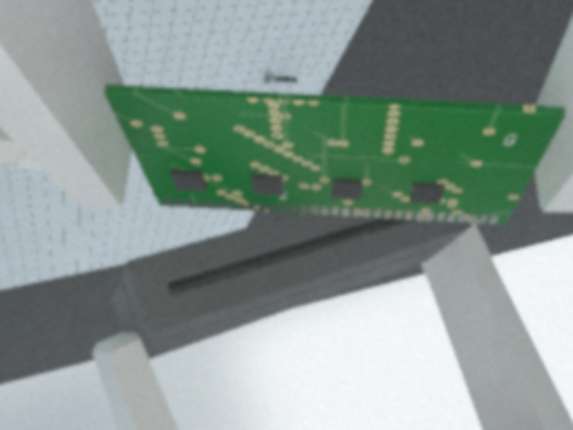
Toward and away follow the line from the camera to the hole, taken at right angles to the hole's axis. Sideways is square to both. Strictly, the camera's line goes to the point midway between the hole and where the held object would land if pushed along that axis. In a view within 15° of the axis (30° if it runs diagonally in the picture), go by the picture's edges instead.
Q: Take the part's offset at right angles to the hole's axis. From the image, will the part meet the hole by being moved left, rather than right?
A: No

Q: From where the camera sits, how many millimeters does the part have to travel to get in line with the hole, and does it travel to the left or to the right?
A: 2 mm, to the right

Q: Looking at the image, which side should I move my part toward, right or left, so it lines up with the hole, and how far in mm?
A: Right, 2 mm

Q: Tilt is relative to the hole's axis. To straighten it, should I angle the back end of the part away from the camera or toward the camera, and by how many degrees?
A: Away from the camera, 15.1 degrees

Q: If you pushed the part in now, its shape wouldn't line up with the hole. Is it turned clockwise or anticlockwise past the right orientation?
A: It's turned clockwise past it.

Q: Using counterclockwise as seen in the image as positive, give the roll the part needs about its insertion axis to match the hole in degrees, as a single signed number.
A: 28.5

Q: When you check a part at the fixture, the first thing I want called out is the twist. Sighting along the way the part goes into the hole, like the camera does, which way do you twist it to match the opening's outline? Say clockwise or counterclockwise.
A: counterclockwise

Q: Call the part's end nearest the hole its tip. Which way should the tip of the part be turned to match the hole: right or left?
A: Left

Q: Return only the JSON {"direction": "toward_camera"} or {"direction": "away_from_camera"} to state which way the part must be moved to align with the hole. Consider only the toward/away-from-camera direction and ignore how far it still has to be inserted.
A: {"direction": "away_from_camera"}

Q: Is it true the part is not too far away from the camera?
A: Yes

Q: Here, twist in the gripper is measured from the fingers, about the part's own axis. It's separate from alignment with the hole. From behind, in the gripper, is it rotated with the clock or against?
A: with

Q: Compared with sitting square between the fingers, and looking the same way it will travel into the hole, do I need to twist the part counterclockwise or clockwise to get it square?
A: counterclockwise

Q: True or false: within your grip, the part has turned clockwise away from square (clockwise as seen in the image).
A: True
